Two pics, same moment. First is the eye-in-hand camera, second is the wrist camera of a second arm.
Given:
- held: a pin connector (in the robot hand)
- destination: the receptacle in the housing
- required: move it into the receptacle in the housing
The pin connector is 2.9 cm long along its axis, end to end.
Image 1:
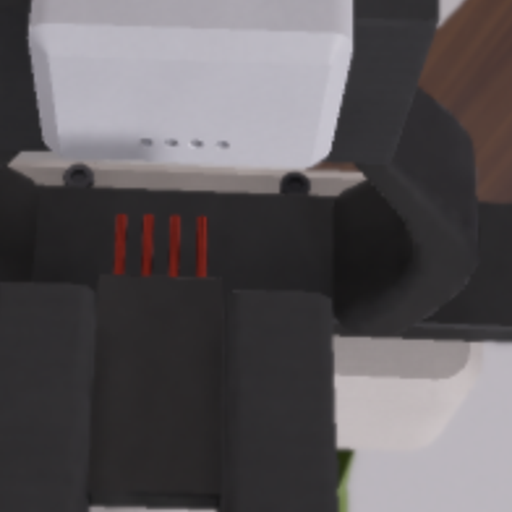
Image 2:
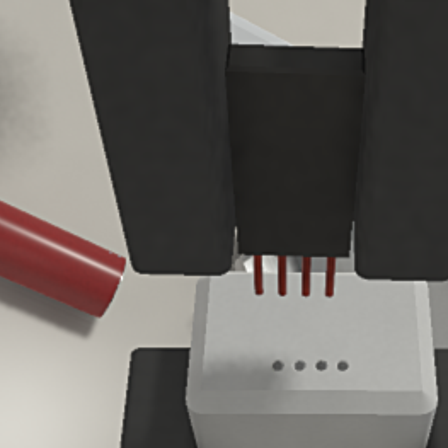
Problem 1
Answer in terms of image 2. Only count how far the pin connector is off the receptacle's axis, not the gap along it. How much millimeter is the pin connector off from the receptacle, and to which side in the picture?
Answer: 1.7 mm to the left
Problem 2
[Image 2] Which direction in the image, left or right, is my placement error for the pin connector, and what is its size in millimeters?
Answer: Left, 1.7 mm
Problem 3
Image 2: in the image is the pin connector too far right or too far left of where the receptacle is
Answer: too far left
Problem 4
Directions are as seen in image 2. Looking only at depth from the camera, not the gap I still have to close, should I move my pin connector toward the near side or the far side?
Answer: Toward the near side.
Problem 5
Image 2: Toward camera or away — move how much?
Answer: 2.8 mm toward the camera.
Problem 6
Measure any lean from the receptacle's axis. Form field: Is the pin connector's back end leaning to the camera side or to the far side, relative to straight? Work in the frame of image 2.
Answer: The back end leans 3° to the far side.
